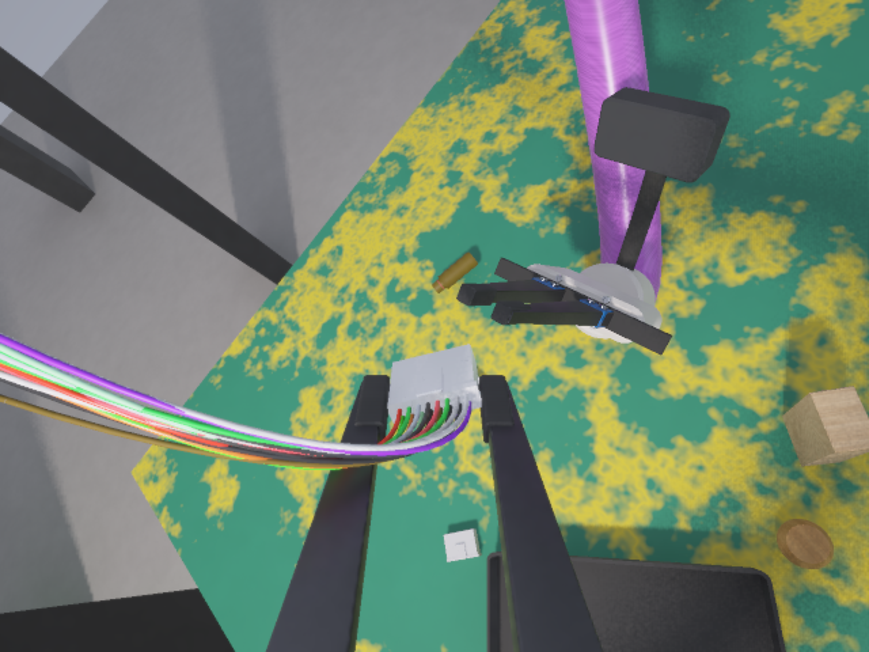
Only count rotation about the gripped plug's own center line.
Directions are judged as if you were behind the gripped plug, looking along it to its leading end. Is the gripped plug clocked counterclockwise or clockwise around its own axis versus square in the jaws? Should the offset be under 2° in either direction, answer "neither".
counterclockwise

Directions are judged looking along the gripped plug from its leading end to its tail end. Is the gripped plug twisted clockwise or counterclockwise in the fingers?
clockwise
